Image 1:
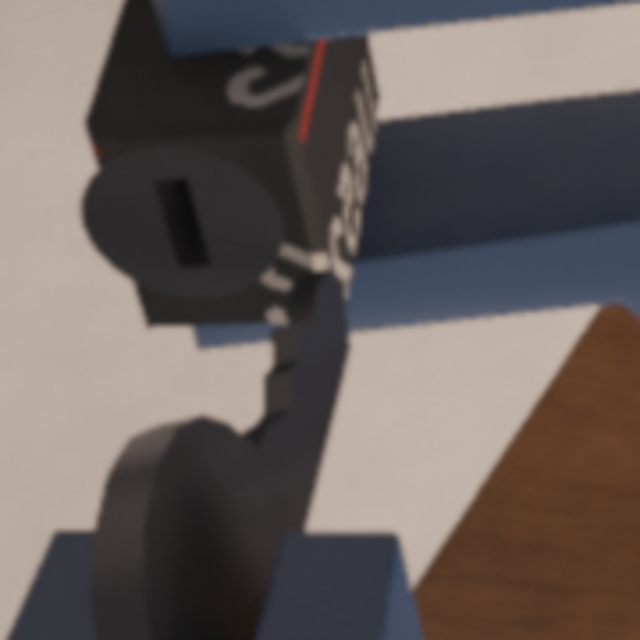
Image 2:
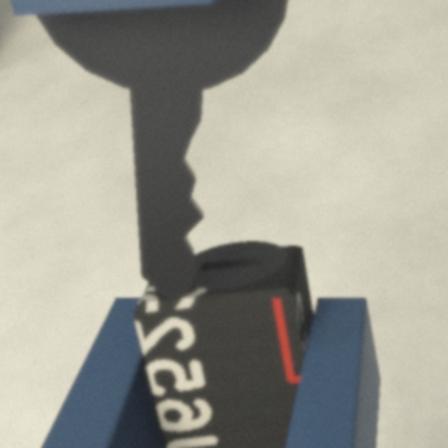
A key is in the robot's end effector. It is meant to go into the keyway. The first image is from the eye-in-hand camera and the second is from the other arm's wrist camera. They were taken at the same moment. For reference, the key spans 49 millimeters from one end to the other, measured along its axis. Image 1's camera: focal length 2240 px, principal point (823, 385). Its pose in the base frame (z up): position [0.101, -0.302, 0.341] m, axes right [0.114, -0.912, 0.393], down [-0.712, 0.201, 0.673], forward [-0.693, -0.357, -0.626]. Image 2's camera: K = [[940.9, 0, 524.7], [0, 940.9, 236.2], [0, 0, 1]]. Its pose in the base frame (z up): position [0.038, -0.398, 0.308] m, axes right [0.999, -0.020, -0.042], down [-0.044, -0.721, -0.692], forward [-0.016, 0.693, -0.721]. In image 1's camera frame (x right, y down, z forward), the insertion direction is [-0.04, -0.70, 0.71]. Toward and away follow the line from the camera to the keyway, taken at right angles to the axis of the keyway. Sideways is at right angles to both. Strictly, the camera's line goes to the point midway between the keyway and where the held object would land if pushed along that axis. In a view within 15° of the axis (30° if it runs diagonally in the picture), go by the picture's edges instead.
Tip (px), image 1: (325, 283)
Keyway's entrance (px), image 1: (182, 223)
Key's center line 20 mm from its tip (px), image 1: (276, 461)
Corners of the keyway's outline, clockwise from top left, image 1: (152, 178), (187, 177), (212, 266), (178, 267)
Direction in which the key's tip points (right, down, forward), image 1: [-0.03, -0.58, 0.81]
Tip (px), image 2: (176, 294)
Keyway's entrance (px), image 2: (233, 263)
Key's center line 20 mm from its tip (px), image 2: (169, 126)
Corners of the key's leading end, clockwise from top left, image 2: (166, 291), (186, 290), (187, 297), (166, 298)
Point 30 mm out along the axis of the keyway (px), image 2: (185, 20)
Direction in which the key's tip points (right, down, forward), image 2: [-0.11, 0.91, 0.40]
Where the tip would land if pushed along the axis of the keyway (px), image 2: (178, 301)
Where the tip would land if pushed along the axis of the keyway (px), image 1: (327, 273)
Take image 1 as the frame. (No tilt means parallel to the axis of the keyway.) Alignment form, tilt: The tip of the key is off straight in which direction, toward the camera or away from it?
The tip is off straight by 8° away from the camera.
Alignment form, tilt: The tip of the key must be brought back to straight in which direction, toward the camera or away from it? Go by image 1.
The tip must be brought back 8° toward the camera.
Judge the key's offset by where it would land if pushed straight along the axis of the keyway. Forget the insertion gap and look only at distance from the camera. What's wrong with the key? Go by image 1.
Too far from the camera.
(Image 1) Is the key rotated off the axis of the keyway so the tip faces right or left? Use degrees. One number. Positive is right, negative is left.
3
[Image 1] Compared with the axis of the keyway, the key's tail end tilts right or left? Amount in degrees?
3° left
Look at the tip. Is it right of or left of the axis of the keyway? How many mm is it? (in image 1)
9.9 mm right
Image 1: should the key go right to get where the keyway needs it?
no
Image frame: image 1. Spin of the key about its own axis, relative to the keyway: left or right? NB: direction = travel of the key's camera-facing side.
Left
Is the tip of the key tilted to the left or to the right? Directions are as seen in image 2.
The tip is tilted to the left.
